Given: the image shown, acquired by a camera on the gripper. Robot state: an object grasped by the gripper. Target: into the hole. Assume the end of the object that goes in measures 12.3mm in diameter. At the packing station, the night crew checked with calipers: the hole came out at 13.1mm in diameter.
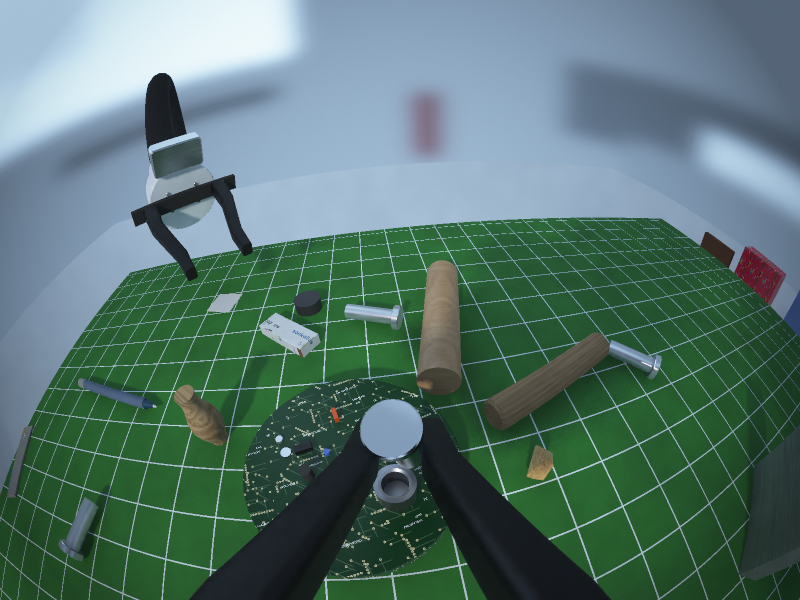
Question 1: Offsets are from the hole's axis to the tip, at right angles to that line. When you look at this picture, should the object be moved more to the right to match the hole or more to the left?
left

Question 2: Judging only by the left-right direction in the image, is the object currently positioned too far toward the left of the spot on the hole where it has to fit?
No

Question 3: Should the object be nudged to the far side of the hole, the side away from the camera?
No

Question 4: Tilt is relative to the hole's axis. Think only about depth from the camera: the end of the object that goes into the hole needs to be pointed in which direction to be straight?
Toward the camera

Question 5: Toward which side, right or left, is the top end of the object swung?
left
